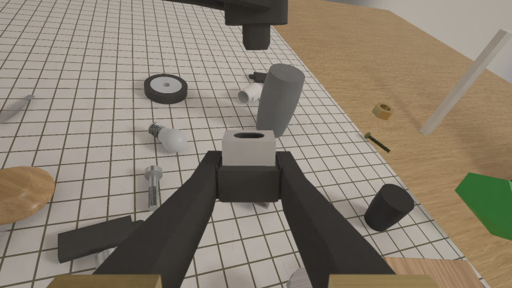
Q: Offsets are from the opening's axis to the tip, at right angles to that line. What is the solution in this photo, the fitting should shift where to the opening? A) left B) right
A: A
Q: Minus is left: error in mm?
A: 2 mm
